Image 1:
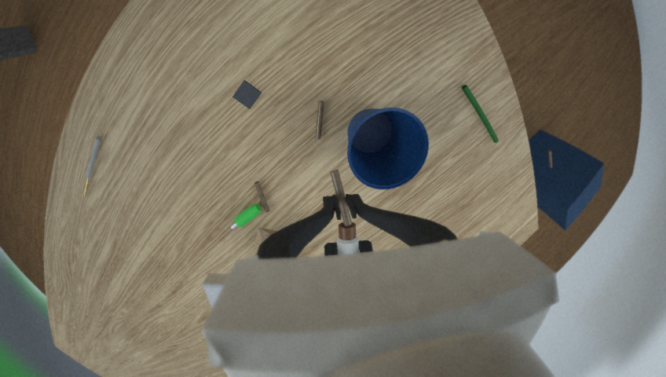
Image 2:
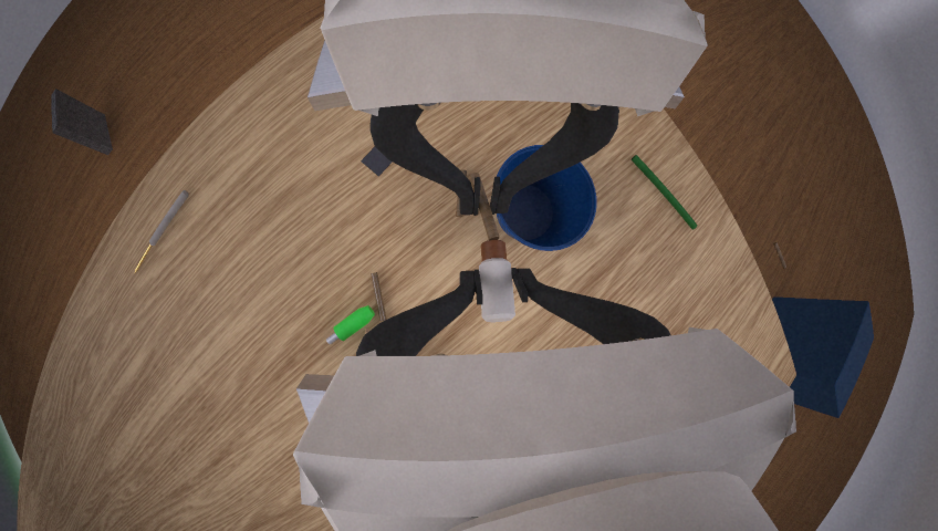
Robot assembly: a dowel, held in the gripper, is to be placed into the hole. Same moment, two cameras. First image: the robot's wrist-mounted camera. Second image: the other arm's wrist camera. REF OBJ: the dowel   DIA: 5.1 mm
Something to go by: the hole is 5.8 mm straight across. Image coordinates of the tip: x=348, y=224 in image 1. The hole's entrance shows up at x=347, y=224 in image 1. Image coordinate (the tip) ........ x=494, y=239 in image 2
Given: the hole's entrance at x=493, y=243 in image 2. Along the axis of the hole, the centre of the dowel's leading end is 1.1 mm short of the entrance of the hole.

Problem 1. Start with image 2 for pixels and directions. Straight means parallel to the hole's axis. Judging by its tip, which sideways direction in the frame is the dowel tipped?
Right
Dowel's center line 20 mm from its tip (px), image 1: x=340, y=194
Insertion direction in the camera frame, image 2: [0.05, 0.95, -0.30]
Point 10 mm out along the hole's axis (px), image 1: x=346, y=209
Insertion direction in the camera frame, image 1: [0.06, 0.97, 0.23]
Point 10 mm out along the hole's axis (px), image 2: x=491, y=223
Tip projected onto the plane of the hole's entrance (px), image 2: x=494, y=241
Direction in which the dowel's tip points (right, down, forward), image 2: [0.25, 0.92, -0.31]
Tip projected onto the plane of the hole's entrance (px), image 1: x=348, y=226
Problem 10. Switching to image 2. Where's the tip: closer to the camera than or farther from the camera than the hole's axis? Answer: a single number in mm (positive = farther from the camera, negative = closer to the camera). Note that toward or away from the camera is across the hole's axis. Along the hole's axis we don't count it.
-3
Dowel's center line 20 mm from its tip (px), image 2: x=482, y=200
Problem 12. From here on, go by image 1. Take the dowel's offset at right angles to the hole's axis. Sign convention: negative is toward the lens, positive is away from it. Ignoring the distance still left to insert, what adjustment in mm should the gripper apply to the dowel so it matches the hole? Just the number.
3
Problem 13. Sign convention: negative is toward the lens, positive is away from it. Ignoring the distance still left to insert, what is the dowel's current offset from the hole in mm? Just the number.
-3
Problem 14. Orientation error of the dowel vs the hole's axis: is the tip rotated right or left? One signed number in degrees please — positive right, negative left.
+11
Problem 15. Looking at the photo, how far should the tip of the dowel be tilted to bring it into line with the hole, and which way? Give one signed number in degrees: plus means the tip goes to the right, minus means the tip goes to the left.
-11°
